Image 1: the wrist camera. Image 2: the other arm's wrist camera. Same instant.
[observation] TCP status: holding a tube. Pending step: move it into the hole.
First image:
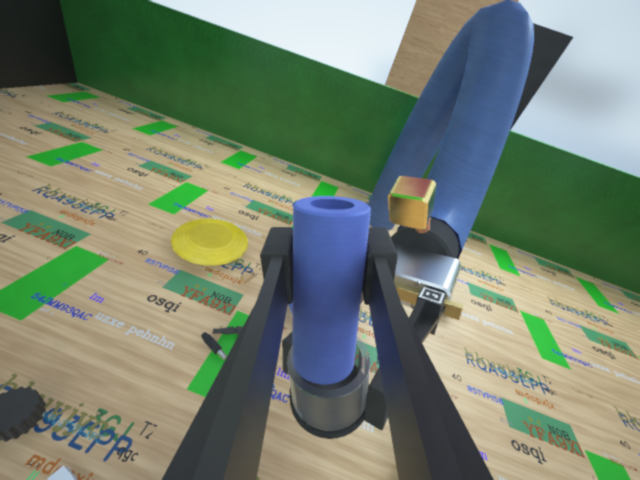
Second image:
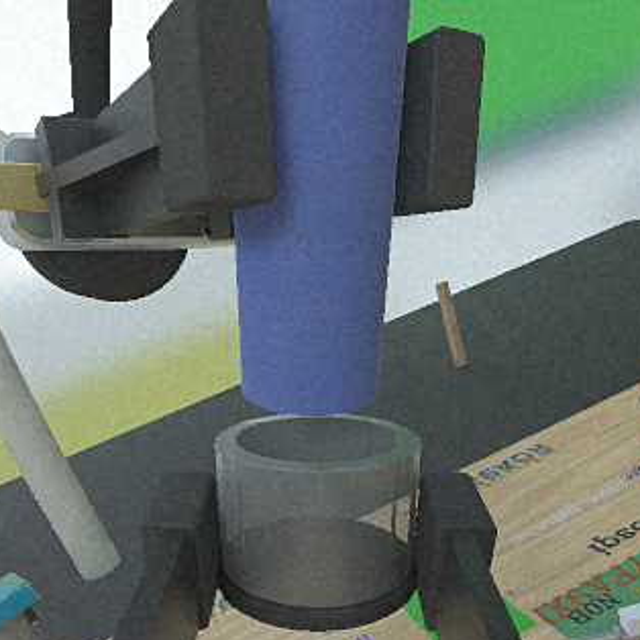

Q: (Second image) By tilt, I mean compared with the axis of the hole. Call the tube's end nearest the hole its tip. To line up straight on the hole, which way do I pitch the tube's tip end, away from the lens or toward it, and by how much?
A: Toward the lens, 10°
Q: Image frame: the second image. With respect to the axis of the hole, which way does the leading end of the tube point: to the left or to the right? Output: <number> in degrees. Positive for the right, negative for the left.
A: -1
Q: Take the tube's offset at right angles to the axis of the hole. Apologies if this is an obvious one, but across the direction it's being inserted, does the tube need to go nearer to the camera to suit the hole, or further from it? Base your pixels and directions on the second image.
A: nearer
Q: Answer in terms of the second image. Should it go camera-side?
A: Yes.
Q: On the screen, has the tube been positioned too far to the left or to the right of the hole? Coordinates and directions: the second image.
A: It has been positioned too far to the left.
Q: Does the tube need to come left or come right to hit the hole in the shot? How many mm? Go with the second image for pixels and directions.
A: Right, 2 mm
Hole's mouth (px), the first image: [328, 357]
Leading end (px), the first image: [323, 358]
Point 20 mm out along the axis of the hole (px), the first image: [327, 328]
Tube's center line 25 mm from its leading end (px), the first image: [325, 312]
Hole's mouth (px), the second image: [317, 436]
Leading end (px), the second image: [310, 388]
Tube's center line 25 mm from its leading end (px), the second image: [312, 261]
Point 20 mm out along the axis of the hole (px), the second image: [318, 335]
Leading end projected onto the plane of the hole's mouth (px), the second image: [310, 427]
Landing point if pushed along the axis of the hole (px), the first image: [323, 369]
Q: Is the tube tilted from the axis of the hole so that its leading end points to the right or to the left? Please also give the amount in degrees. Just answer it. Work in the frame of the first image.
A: 5° left
